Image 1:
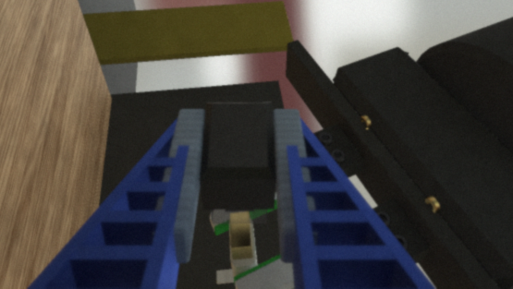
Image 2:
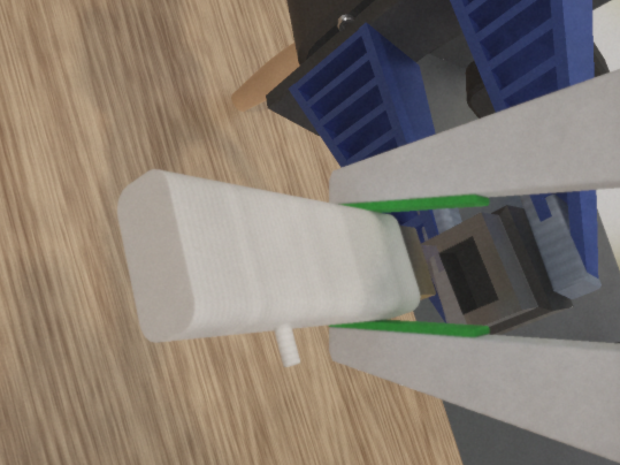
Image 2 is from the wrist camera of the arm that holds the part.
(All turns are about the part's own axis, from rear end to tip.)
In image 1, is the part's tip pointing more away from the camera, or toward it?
Toward
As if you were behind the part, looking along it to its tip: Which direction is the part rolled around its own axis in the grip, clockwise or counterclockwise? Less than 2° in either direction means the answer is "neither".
Counterclockwise
